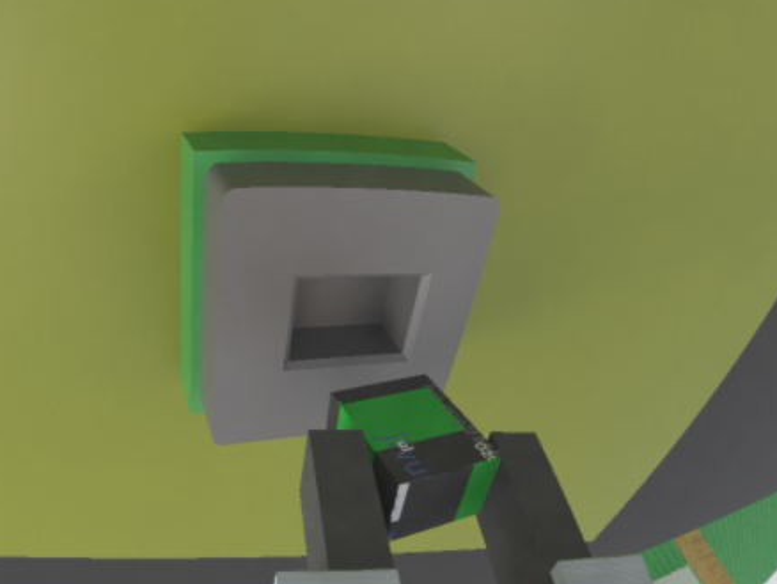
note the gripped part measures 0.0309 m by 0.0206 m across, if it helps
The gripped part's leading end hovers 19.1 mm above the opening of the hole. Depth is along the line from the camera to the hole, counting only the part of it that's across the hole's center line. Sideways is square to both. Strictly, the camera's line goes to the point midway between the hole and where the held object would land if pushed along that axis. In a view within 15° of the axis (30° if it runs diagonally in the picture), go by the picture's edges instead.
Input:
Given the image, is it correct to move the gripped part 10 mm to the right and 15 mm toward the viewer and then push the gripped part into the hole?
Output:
No. Tilt the gripped part's tail end 7 degrees to the left, pivoting on its leading end. Turn it 2 degrees clockwise, as seen from its tail end. Then make that move, and guide it straight in.

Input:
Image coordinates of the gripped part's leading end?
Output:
(374, 411)

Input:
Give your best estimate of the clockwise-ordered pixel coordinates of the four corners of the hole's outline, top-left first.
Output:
(301, 281), (425, 279), (404, 356), (289, 365)

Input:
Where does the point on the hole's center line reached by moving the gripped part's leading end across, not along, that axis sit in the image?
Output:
(383, 360)

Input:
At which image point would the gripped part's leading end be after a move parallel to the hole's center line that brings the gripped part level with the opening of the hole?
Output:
(350, 371)

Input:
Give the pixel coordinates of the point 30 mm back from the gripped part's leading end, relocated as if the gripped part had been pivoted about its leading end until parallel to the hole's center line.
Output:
(417, 488)
